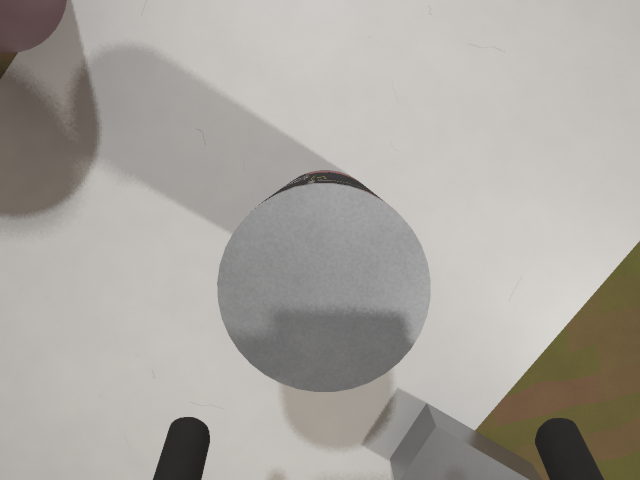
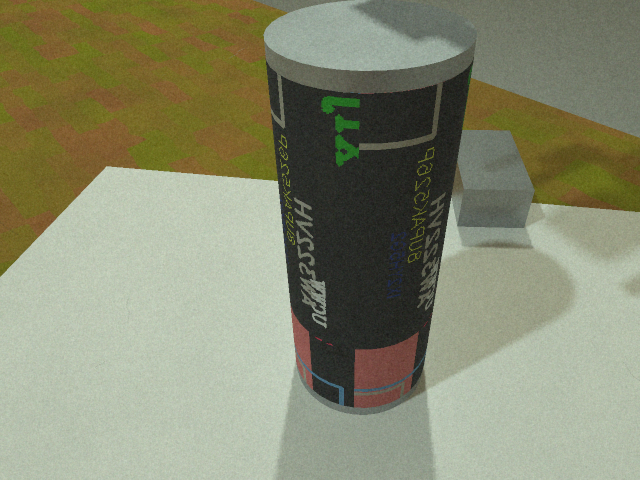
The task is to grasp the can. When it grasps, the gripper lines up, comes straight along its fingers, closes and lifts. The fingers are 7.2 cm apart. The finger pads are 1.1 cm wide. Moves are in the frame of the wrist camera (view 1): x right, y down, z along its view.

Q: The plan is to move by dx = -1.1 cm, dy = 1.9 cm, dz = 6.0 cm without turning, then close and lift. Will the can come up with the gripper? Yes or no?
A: No

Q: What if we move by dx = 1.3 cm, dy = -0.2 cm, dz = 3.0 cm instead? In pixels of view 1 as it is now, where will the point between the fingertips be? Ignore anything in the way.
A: (407, 386)
